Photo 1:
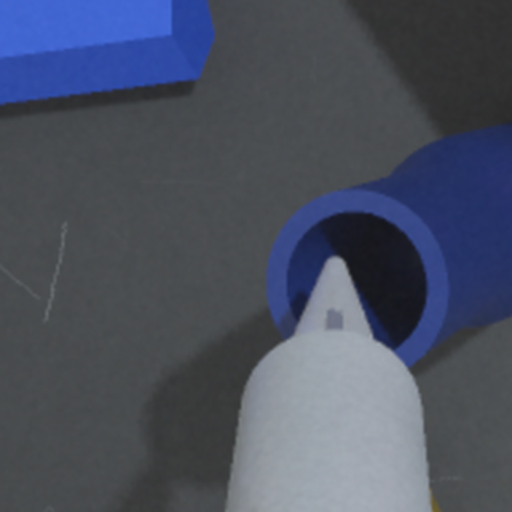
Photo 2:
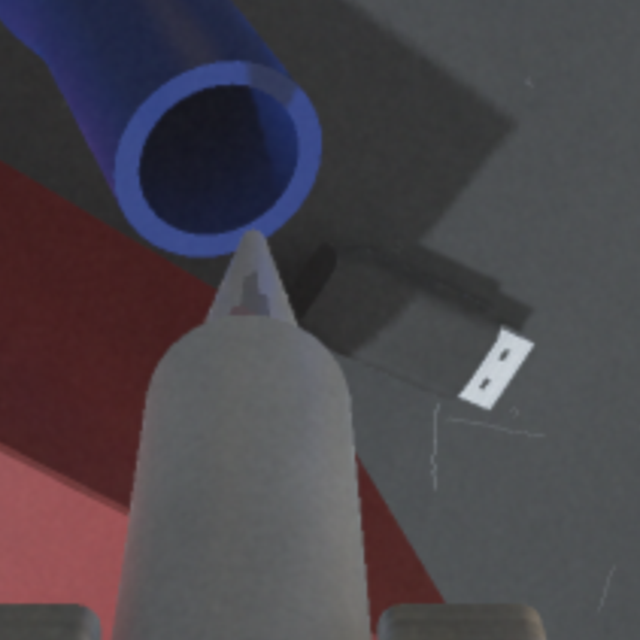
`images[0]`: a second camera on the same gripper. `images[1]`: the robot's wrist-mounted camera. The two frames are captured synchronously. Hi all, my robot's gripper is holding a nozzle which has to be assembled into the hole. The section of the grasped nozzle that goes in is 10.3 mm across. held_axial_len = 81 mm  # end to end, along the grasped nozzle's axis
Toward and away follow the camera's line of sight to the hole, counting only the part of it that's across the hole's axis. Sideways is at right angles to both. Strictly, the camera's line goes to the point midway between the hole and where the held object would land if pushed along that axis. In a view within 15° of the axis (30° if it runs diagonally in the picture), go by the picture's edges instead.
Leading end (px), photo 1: (335, 267)
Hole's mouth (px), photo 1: (355, 285)
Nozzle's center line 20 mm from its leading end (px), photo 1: (332, 351)
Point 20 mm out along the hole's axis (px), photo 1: (296, 314)
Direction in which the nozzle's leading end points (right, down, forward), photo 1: [0.00, -0.19, 0.98]
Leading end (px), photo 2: (253, 240)
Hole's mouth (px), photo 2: (219, 160)
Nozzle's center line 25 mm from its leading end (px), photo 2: (249, 365)
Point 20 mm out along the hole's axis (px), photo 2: (292, 273)
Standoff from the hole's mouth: 9.4 mm
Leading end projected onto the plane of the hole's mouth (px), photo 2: (221, 190)
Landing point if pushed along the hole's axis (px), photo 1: (361, 256)
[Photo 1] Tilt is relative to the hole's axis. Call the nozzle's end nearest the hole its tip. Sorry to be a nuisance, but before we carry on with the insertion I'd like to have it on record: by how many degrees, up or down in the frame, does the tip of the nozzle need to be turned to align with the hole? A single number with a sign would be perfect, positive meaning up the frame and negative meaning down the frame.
-19°
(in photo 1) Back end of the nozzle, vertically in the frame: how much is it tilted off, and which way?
19°, down
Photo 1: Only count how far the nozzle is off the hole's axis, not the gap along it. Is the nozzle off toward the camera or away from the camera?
toward the camera
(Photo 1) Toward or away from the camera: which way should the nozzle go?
Away from the camera
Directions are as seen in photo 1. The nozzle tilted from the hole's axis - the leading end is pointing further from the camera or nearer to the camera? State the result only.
Further
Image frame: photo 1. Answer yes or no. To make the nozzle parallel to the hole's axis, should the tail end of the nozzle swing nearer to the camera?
No
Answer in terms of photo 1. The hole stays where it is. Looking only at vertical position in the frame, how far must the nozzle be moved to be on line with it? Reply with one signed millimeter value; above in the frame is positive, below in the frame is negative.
-2.5 mm
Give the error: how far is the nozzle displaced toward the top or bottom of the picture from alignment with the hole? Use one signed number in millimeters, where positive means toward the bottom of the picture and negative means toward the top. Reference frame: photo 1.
-2.5 mm
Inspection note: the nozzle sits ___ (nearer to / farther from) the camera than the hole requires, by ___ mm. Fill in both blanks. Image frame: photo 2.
Farther from, 2.7 mm
